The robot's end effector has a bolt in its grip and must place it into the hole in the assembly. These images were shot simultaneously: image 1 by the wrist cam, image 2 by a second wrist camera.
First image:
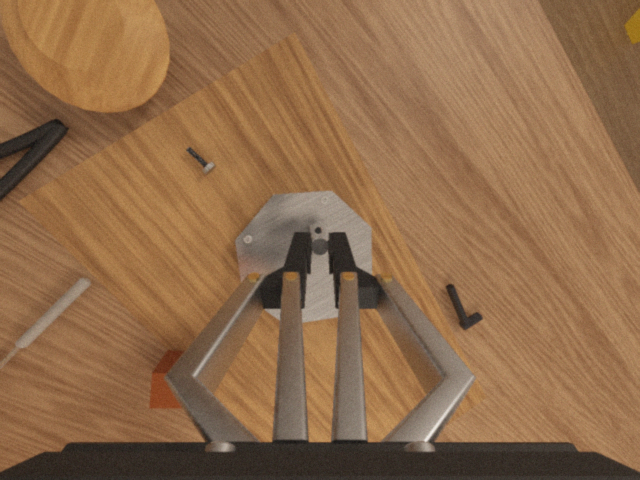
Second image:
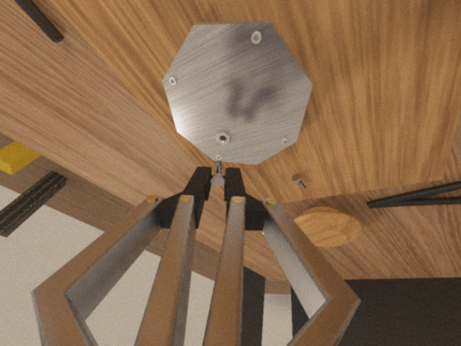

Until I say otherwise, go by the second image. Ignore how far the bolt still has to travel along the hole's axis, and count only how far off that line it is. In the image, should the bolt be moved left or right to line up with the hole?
Left

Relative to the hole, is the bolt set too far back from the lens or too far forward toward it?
Too far forward toward the lens, 1.5 mm.

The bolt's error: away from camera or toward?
Toward the camera.

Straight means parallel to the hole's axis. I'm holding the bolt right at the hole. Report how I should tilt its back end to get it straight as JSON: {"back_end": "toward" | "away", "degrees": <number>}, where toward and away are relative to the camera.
{"back_end": "away", "degrees": 4}

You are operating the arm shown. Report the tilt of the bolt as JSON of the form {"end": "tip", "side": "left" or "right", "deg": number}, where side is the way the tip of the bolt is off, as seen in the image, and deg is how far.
{"end": "tip", "side": "left", "deg": 10}

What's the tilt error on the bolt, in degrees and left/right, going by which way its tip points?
10° left

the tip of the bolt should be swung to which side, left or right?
right
